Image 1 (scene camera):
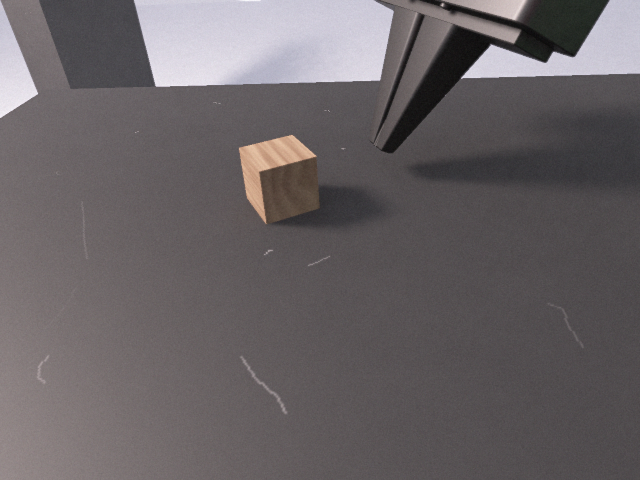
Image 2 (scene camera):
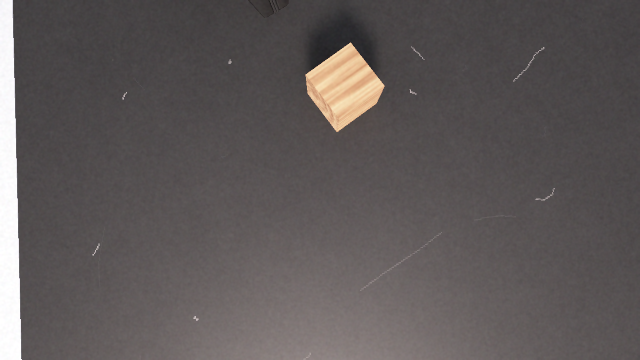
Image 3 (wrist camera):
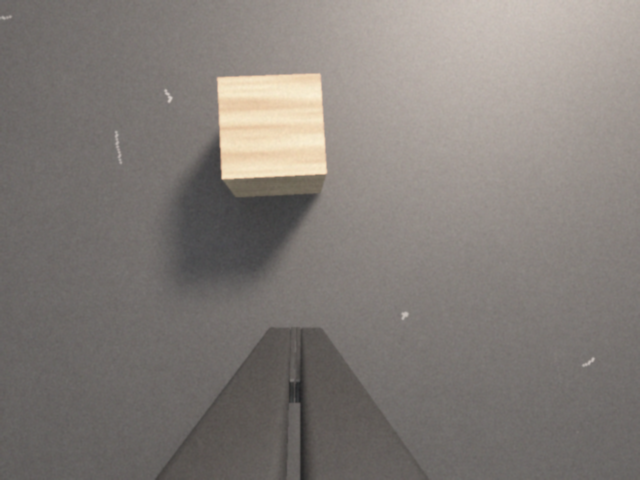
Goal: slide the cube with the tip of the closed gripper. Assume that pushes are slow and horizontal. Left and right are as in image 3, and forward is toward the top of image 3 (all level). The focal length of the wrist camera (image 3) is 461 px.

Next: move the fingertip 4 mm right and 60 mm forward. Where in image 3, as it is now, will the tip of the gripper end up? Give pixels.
(308, 138)

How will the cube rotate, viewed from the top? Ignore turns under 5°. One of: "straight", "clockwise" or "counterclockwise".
counterclockwise
